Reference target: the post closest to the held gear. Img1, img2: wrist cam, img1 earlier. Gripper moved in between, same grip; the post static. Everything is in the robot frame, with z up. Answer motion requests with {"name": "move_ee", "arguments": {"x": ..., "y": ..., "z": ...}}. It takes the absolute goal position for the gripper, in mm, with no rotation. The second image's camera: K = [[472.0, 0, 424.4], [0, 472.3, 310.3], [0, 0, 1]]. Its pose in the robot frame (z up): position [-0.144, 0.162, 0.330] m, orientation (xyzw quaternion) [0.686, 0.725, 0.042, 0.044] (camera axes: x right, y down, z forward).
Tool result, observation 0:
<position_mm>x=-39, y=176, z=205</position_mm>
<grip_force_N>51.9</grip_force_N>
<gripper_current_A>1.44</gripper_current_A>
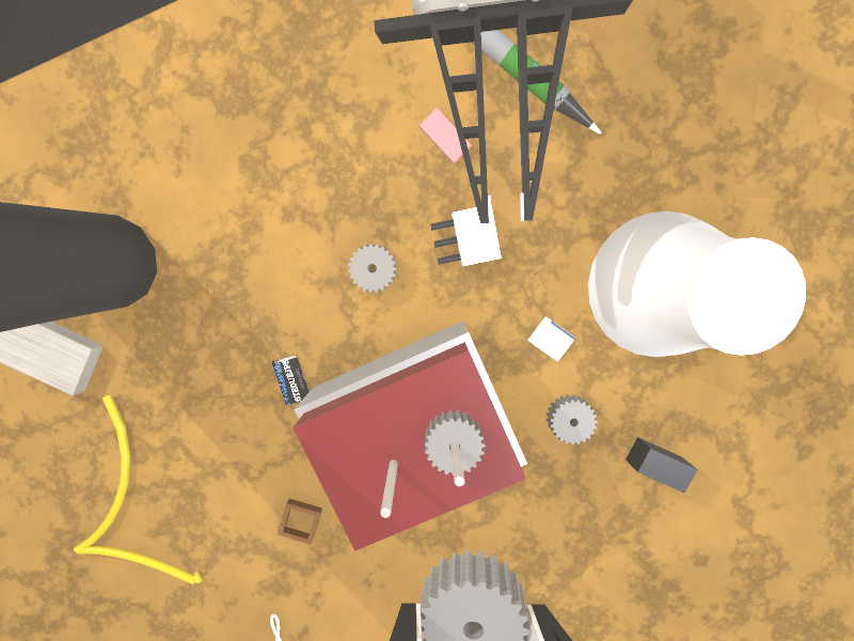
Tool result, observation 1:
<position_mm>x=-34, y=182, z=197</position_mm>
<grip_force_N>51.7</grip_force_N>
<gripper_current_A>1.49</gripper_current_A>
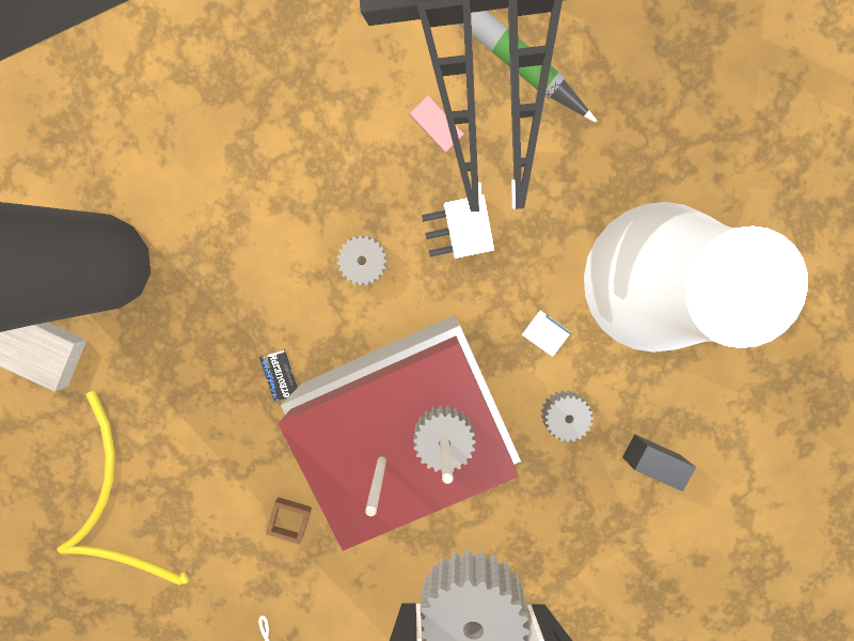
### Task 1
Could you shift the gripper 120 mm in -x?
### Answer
{"name": "move_ee", "arguments": {"x": -154, "y": 182, "z": 197}}
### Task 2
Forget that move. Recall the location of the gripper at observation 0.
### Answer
x=-39, y=176, z=205
